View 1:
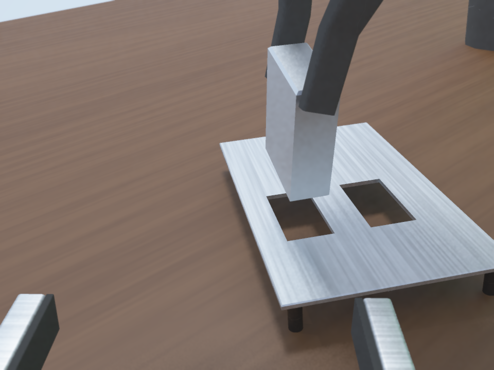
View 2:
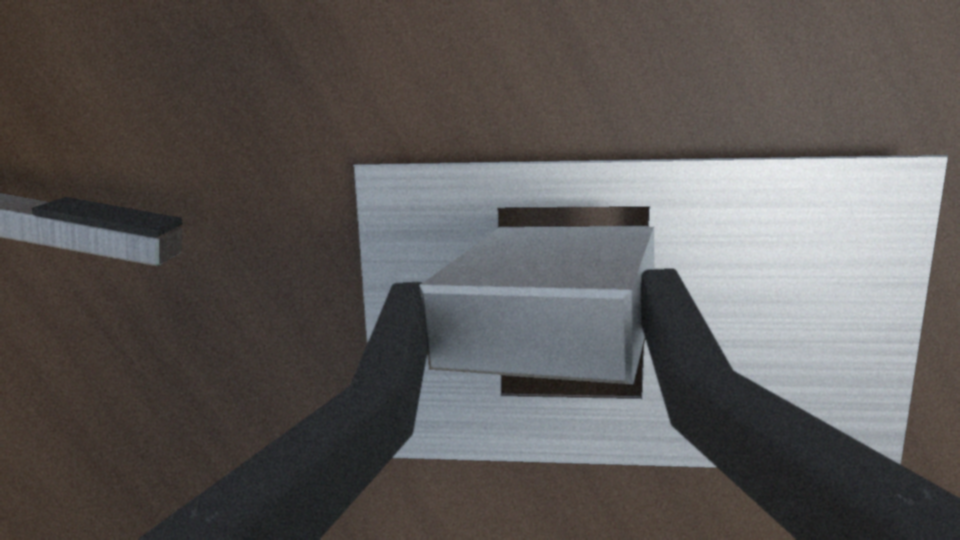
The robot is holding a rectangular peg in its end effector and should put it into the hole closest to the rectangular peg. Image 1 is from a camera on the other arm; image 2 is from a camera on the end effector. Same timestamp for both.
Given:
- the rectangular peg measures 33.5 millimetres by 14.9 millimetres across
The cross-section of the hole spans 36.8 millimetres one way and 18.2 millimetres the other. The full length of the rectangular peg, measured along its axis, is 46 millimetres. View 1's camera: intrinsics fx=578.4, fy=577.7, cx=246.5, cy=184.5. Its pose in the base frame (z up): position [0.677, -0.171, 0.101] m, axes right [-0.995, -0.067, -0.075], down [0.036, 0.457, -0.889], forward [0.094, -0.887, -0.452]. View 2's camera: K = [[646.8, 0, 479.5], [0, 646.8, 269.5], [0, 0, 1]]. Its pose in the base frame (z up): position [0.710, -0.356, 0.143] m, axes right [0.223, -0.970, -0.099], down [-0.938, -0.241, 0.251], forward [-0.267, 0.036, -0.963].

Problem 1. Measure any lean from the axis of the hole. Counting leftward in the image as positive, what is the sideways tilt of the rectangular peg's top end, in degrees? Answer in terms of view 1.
-5°
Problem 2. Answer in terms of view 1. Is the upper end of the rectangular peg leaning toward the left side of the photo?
No
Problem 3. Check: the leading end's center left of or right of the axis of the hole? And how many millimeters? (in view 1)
Left, 0.4 mm
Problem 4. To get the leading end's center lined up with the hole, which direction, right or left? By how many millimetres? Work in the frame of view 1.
Right, 0.4 mm
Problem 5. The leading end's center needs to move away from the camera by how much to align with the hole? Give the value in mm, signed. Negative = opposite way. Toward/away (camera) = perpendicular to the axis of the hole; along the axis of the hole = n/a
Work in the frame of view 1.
+0.1
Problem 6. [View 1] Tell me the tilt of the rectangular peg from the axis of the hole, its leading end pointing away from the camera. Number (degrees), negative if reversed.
+12
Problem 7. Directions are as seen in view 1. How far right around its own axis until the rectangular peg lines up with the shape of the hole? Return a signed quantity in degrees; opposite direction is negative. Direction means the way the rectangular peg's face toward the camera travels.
-3
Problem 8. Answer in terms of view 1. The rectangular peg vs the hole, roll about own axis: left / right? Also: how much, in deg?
Right, 3°
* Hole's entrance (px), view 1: x=298, y=213
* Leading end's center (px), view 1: x=295, y=172
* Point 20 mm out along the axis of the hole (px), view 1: x=296, y=168
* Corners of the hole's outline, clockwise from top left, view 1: x=266, y=196, x=307, y=189, x=334, y=233, x=287, y=241
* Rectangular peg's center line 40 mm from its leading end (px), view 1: x=301, y=80
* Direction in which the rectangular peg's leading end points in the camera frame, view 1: [0.00, 0.77, 0.64]
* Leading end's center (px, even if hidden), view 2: x=575, y=259
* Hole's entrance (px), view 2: x=572, y=243
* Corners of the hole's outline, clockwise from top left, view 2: x=497, y=207, x=650, y=205, x=647, y=279, x=498, y=278
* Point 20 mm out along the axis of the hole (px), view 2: x=576, y=262
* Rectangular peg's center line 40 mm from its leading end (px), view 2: x=530, y=322
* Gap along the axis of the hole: 18.3 mm
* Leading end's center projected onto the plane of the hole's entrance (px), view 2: x=572, y=241
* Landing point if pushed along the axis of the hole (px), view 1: x=297, y=213
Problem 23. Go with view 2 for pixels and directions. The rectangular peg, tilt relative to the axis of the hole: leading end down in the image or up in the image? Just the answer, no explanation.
Up
